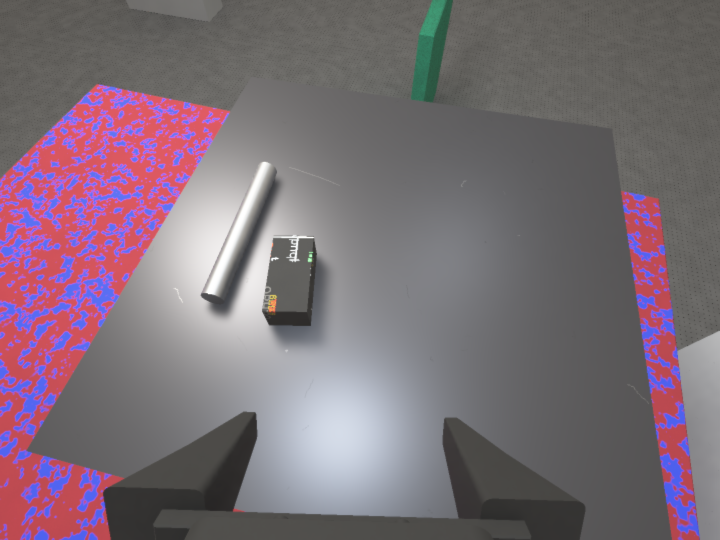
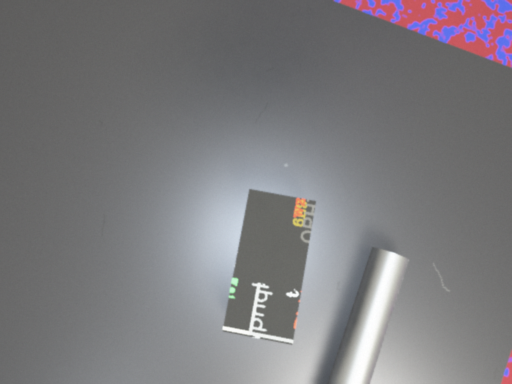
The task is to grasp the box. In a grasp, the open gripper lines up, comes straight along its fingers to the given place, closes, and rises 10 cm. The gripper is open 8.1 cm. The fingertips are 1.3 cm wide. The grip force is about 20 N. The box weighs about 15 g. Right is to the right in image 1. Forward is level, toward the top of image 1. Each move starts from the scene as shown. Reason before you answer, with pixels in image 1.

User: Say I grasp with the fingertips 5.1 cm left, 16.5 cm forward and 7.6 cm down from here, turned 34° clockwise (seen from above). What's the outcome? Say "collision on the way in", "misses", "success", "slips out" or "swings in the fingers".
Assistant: Open fingertips: (255, 205) and (331, 251)
Their height above the table: 3.0 cm
Way in: clear.
The fingers overlap it by 0.2 cm from their tips.
They meet a corner or a slope.
That's too steep for friction to hold.
Answer: slips out

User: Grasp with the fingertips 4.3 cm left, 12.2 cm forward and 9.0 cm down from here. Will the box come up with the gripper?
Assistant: Open fingertips: (248, 280) and (350, 283)
Their height above the table: 1.6 cm
Way in: clear.
The fingers overlap it by 2.2 cm from their tips.
Width at the pads: 3.2 cm
Once gripped, the pads press on it head-on.
Weight: about 15 g
Center of mass: (291, 279)
The pads can hold that.
Answer: Yes.

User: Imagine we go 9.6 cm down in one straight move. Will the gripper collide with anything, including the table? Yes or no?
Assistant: Path of the gripper's tip: (349, 427) to (352, 451)
Height above the table: 10.6 cm to 1.0 cm
Nothing is in the way.
Answer: No

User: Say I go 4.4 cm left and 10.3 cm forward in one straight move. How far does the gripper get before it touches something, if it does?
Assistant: Path of the gripper's tip: (349, 427) to (273, 234)
Height above the table: 10.6 cm to 10.6 cm
Nothing is in the way.
Answer: All the way

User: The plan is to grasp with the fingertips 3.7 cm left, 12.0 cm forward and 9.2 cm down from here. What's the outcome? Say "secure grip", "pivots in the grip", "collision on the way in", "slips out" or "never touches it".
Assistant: Open fingertips: (256, 283) and (358, 286)
Their height above the table: 1.4 cm
Way in: clear.
The fingers overlap it by 2.4 cm from their tips.
Width at the pads: 3.3 cm
Once gripped, the pads press on it head-on.
Weight: about 15 g
Center of mass: (291, 279)
The pads can hold that.
Answer: secure grip

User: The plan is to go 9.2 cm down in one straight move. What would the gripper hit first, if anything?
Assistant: Path of the gripper's tip: (349, 427) to (352, 451)
Height above the table: 10.6 cm to 1.4 cm
Nothing is in the way.
Answer: Nothing

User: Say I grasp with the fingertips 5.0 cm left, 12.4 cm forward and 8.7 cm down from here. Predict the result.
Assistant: Open fingertips: (238, 276) and (341, 278)
Their height above the table: 1.9 cm
Way in: clear.
The fingers overlap it by 1.7 cm from their tips.
Width at the pads: 3.2 cm
Once gripped, the pads press on it head-on.
Weight: about 15 g
Center of mass: (291, 279)
The pads can hold that.
Answer: It's held firmly, and lifts cleanly.

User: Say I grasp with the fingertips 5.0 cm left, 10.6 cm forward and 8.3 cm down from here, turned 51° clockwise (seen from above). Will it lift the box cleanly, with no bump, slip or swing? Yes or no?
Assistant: Open fingertips: (260, 259) and (318, 335)
Their height above the table: 2.4 cm
Way in: clear.
The fingers overlap it by 1.1 cm from their tips.
They meet a corner or a slope.
That's too steep for friction to hold.
Answer: No
